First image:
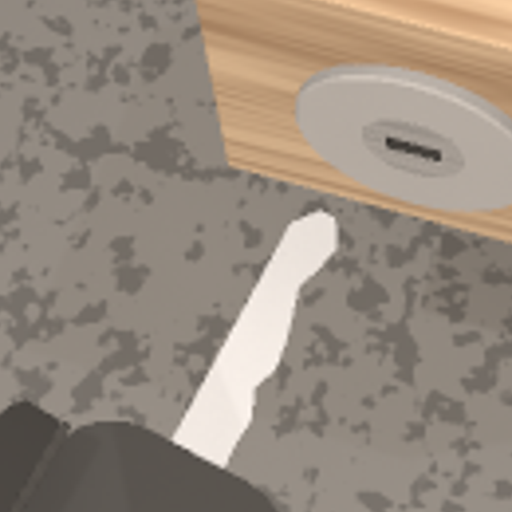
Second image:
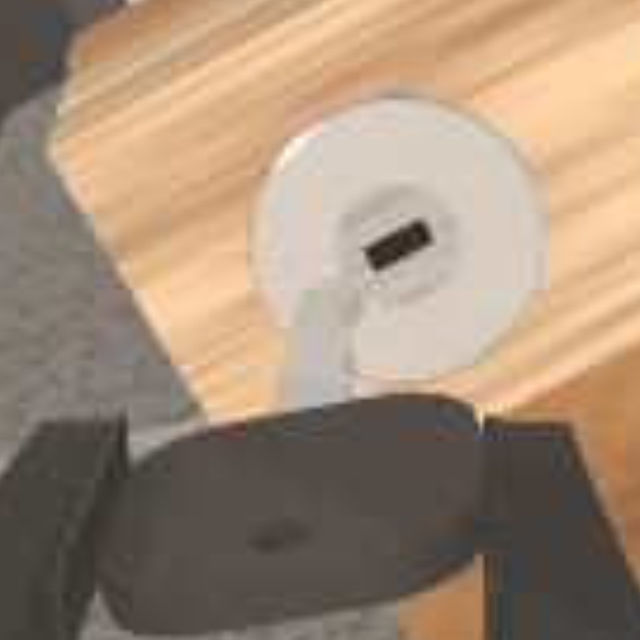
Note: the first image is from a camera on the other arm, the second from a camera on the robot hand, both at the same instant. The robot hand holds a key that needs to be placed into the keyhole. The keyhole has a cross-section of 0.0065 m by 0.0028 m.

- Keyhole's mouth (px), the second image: [398, 245]
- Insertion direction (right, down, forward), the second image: [-0.13, -0.42, 0.90]

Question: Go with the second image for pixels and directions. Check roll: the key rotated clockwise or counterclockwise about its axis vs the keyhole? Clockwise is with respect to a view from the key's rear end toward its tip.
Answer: Clockwise
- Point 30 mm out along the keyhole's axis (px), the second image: [434, 352]
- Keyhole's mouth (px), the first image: [413, 149]

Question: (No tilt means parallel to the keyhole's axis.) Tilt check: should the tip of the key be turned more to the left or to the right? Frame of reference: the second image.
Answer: left

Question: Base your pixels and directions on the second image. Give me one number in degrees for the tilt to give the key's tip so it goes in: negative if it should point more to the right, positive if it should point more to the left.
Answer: +7.7°
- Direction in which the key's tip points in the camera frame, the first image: [0.40, -0.80, 0.45]
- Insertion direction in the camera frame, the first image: [0.28, -0.86, 0.43]

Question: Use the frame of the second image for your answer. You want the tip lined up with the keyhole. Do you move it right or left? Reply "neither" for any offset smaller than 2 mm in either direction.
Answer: Right

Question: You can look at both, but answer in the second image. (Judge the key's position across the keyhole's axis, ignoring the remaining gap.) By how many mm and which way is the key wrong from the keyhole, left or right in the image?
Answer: 7 mm left
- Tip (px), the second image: [336, 292]
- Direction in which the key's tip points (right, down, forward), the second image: [0.00, -0.44, 0.90]
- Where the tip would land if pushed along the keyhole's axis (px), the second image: [327, 251]
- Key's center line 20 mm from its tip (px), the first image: [242, 372]
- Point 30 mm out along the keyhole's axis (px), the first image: [330, 388]
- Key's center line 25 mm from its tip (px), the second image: [315, 401]
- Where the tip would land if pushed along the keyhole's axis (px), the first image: [359, 123]
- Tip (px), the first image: [325, 218]

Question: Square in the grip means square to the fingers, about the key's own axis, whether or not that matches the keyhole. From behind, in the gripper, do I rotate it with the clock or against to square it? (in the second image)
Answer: with
